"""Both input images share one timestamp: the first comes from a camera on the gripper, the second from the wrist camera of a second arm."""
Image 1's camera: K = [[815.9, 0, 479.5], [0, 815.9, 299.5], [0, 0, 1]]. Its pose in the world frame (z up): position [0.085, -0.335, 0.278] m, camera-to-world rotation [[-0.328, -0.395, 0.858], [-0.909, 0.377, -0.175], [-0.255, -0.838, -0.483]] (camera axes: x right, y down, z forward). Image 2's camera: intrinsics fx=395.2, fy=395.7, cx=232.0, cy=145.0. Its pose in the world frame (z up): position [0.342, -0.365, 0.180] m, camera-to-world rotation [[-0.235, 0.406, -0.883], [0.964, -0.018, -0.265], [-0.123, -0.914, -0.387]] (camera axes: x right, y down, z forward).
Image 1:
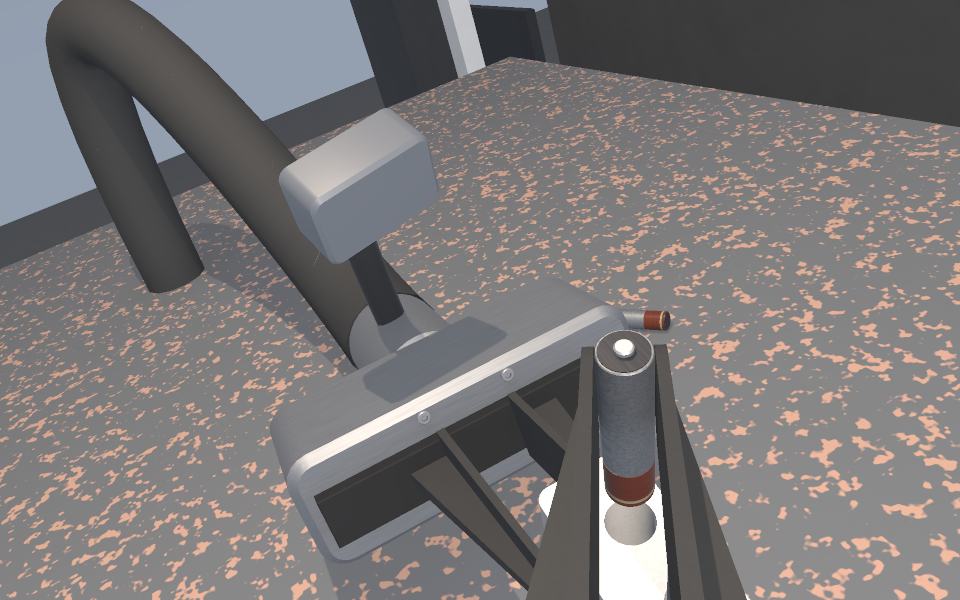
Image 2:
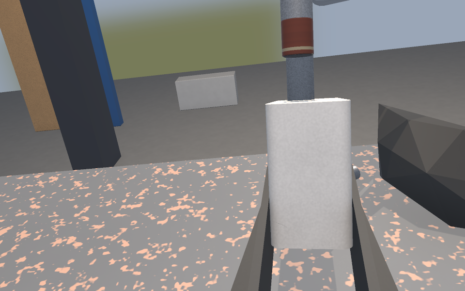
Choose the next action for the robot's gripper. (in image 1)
It's lined up and straight, so slide it straight in.
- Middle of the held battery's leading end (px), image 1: (629, 485)
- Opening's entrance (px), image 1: (630, 521)
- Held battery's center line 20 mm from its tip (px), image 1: (627, 431)
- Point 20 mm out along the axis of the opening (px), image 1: (628, 473)
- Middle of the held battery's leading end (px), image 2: (297, 56)
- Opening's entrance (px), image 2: (299, 101)
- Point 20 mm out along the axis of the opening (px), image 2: (298, 40)
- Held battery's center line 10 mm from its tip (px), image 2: (296, 25)
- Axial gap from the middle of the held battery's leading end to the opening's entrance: 1.50 cm
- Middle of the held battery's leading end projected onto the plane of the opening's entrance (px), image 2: (299, 101)
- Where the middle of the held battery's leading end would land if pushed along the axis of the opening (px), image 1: (631, 521)
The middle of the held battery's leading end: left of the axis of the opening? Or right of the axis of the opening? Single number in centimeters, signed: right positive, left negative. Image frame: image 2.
-0.02
